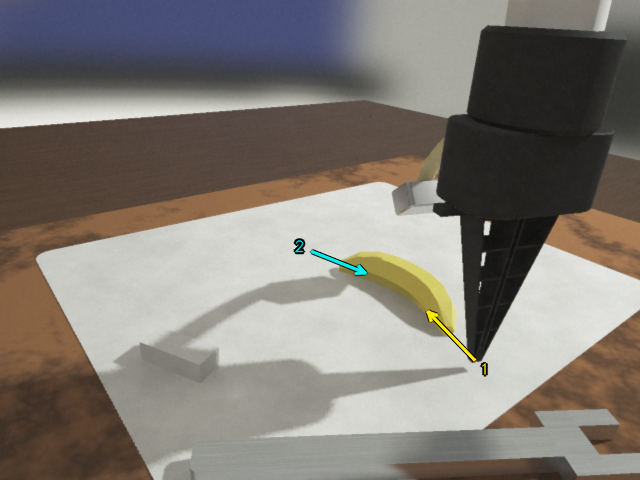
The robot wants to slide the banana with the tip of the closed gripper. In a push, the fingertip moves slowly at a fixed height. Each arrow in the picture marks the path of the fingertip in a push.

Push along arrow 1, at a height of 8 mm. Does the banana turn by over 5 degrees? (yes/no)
no
